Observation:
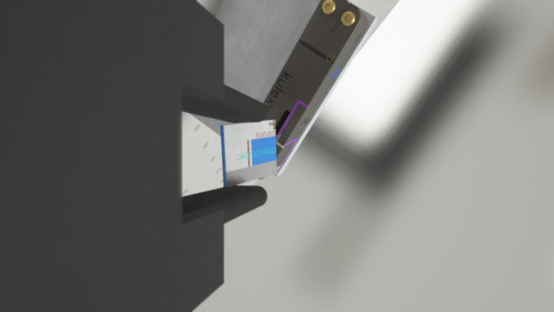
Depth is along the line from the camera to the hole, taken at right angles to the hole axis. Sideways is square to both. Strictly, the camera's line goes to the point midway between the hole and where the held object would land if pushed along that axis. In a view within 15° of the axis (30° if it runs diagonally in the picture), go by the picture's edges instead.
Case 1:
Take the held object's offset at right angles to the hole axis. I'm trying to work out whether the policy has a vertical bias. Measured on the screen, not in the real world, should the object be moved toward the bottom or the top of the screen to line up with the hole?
Top
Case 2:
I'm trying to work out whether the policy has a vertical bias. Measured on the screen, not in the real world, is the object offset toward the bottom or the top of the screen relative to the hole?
Bottom
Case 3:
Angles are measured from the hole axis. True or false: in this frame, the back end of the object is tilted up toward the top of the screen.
True
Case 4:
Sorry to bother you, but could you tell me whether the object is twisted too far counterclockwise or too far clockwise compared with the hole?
Counterclockwise
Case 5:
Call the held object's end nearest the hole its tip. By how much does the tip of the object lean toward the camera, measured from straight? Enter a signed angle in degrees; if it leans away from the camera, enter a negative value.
14°
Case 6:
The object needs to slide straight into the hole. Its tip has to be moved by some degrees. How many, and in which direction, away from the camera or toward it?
14 degrees, away from the camera.
